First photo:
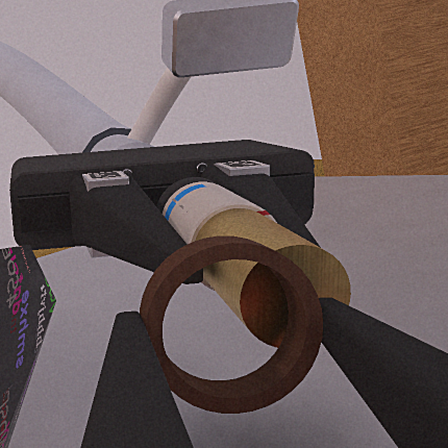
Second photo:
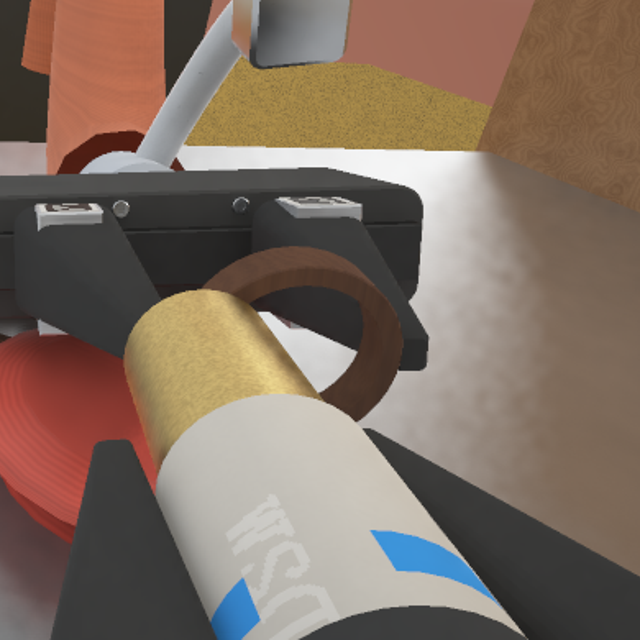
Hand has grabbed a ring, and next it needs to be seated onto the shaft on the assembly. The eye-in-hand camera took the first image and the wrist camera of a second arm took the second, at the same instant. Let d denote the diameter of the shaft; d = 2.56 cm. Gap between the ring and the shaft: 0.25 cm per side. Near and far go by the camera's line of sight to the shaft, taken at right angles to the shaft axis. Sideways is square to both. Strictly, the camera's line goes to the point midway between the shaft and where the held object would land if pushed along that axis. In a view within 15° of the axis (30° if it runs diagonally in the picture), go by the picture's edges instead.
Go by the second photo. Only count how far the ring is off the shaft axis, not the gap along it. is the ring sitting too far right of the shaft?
yes
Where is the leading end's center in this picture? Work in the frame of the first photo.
(221, 316)
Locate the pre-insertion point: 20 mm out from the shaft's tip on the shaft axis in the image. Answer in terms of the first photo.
(344, 338)
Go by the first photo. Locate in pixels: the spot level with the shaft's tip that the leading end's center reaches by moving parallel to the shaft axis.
(218, 313)
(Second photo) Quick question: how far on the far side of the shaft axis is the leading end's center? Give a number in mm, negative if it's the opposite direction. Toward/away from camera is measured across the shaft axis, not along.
11.4
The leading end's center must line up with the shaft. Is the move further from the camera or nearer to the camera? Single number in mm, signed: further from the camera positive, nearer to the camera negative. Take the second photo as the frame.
-11.4
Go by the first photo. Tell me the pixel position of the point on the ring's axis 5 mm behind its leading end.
(228, 324)
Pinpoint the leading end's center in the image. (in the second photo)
(294, 362)
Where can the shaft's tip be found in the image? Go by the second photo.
(197, 357)
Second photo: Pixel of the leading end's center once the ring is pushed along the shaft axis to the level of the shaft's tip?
(298, 367)
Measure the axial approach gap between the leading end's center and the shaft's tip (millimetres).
1.8 mm
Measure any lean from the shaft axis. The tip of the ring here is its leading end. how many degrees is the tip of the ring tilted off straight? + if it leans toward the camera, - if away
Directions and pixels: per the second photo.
-4°
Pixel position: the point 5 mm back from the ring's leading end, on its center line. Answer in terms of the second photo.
(285, 347)
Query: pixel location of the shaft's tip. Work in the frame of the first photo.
(295, 298)
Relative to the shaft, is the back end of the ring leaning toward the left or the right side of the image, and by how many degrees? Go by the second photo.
Toward the right side, 3 degrees
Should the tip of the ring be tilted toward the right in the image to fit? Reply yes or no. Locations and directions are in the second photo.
yes
